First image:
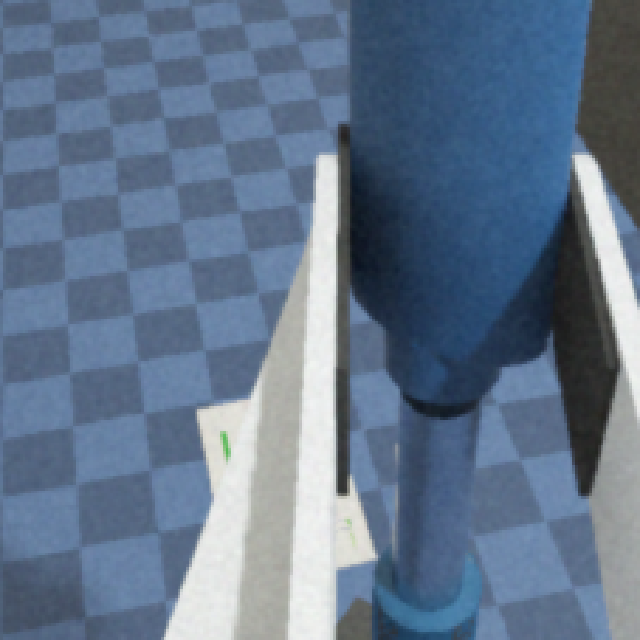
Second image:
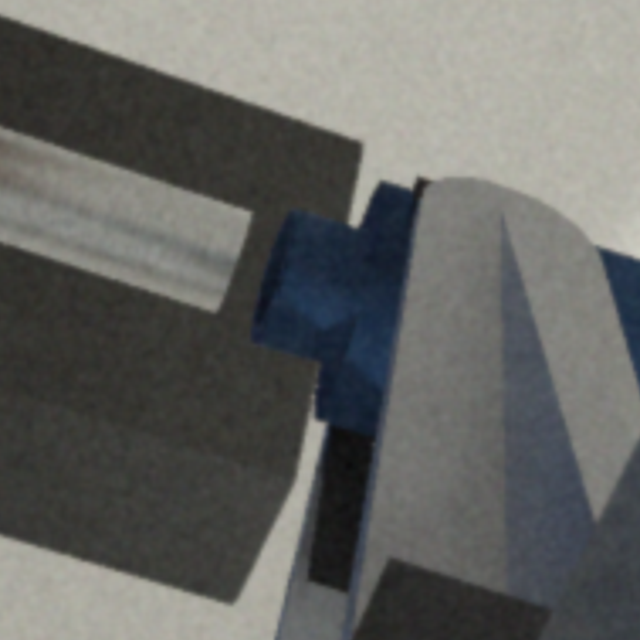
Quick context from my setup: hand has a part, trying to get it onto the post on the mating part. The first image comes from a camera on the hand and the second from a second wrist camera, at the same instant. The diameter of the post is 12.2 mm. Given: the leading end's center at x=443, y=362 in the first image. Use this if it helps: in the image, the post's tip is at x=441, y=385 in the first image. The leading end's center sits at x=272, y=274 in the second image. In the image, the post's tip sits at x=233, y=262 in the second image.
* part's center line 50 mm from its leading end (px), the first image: x=460, y=49
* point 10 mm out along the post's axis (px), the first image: x=445, y=337
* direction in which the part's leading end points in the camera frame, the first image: [0.01, 0.82, 0.58]
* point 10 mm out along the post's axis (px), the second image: x=312, y=288
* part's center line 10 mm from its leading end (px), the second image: x=350, y=297
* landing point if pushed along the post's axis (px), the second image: x=233, y=261
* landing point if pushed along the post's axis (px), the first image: x=441, y=385

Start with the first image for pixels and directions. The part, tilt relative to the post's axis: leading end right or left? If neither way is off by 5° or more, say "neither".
neither

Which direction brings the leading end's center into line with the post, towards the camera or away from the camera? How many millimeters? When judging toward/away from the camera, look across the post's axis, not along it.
0.0 mm

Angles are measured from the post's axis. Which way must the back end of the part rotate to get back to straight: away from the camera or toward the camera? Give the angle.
Toward the camera, 4°

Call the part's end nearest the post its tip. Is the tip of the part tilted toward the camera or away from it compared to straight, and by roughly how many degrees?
Toward the camera, 4°
